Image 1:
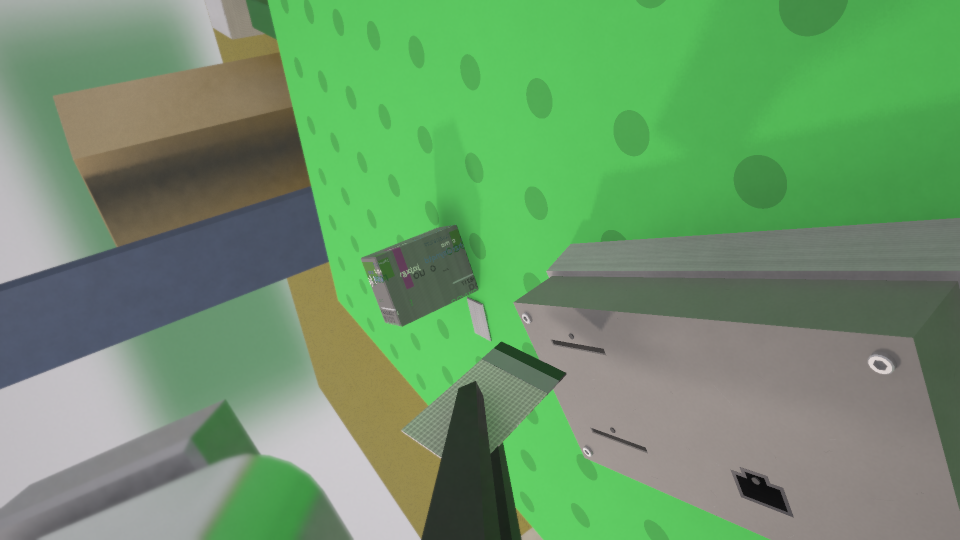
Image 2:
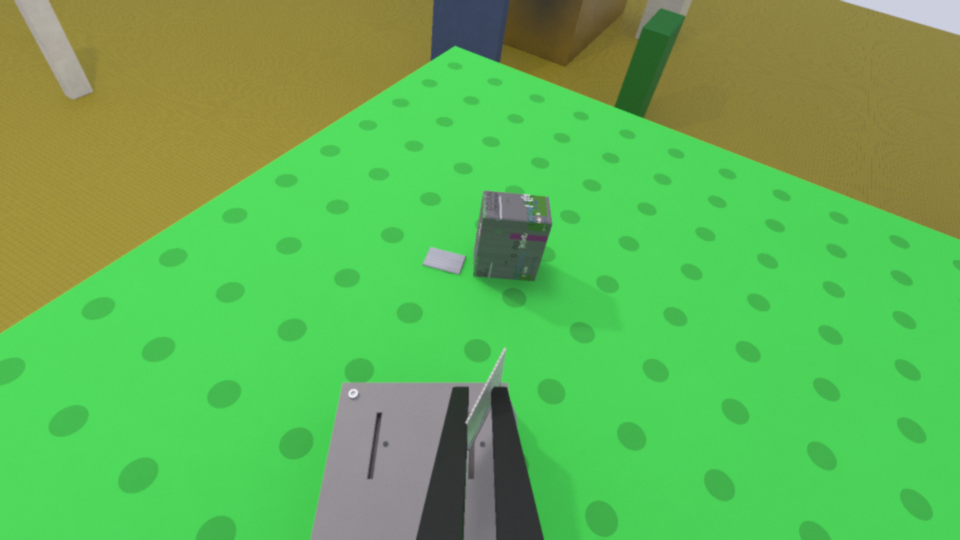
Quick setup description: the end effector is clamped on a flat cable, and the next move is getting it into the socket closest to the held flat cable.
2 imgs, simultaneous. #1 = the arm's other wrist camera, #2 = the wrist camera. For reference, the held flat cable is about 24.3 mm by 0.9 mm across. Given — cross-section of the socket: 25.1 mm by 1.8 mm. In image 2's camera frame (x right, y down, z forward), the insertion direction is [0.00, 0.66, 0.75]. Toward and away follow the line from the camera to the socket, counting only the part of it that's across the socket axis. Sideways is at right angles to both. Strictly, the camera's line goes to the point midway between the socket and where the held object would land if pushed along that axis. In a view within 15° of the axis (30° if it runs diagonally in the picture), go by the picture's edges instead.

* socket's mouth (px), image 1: (576, 346)
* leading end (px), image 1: (532, 357)
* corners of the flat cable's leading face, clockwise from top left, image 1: (501, 341), (565, 372), (565, 374), (501, 343)
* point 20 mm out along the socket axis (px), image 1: (530, 382)
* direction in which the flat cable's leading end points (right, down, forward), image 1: [0.64, -0.46, 0.62]
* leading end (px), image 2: (484, 419)
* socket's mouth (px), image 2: (471, 444)
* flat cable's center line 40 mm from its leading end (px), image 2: (486, 388)
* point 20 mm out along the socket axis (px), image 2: (471, 421)
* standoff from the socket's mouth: 0.014 m
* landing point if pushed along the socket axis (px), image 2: (483, 435)
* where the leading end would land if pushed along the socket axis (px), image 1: (564, 333)

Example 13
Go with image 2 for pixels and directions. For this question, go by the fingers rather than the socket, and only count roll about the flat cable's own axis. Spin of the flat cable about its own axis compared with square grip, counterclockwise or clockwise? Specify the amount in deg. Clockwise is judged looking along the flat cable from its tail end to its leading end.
clockwise, 27.4 degrees

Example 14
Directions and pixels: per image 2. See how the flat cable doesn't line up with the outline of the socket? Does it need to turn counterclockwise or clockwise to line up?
counterclockwise

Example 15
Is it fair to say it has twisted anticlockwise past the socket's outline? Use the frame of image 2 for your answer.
No

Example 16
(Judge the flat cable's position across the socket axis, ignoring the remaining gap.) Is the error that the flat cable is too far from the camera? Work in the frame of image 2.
Yes

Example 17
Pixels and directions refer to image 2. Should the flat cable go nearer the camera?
Yes

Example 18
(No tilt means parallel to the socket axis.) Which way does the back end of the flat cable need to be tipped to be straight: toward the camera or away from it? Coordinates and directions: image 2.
The back end needs to be tipped away from the camera.

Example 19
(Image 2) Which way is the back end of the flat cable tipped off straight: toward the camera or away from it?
The back end is tipped toward the camera.
